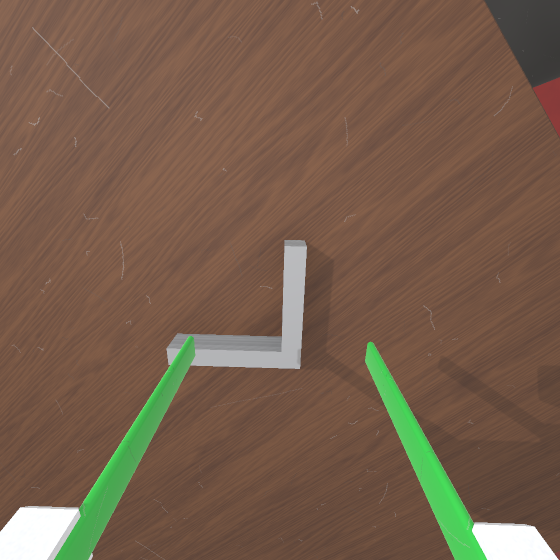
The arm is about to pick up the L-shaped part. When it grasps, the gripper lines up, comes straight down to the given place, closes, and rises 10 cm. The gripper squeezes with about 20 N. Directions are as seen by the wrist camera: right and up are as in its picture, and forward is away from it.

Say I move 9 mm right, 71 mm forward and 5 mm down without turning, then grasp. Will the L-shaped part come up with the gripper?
Yes
